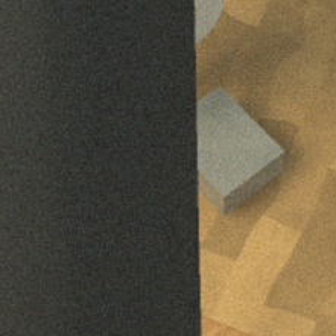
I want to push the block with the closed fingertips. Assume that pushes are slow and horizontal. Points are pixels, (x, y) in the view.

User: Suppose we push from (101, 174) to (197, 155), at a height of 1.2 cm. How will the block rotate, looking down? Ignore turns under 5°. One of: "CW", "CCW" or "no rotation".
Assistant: no rotation
